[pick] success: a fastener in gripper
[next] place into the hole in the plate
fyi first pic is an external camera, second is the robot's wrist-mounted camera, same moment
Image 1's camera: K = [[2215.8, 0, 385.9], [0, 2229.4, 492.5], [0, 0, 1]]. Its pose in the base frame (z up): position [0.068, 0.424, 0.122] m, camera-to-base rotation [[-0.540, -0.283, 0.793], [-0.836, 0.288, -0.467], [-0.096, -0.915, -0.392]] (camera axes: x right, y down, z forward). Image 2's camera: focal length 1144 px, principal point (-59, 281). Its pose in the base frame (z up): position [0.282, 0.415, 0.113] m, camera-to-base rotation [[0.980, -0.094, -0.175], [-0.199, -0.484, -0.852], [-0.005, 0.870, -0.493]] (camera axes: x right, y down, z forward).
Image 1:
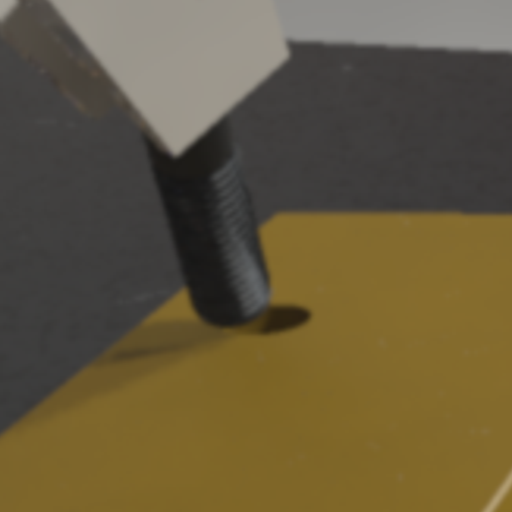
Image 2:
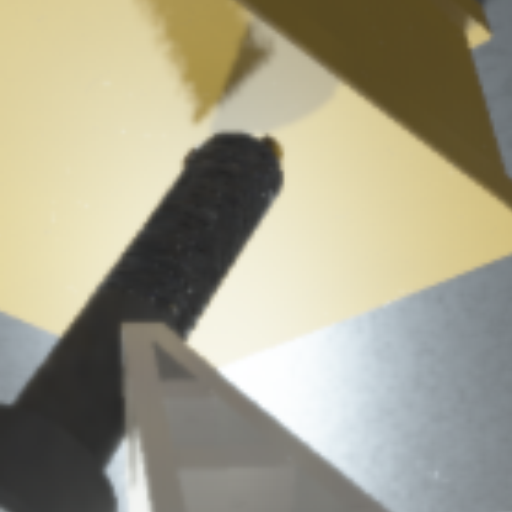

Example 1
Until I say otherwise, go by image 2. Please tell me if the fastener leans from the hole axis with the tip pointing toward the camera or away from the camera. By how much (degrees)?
away, 24°
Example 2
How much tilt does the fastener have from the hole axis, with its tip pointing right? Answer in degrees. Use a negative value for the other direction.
26
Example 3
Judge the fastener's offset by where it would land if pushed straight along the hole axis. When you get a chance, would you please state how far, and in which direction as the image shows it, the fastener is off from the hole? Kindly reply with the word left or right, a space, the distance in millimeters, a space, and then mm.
right 0.7 mm
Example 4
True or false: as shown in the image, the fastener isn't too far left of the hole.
True
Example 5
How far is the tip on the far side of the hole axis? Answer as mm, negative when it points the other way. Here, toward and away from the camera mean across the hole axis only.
-4.0
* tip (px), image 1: (231, 296)
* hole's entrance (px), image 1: (266, 319)
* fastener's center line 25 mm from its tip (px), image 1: (195, 158)
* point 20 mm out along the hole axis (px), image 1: (246, 156)
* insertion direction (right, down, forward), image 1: [0.10, 0.92, 0.39]
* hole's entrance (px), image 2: (232, 160)
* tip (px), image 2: (240, 168)
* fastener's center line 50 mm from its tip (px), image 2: (12, 503)
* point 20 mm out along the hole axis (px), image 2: (255, 319)
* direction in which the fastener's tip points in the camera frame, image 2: [0.53, -0.60, 0.60]
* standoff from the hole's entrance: 3.9 mm
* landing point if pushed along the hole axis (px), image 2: (236, 139)
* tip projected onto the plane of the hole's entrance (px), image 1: (235, 327)
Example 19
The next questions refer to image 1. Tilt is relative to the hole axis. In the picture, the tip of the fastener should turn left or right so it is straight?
left
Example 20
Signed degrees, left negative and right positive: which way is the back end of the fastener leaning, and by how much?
-4°
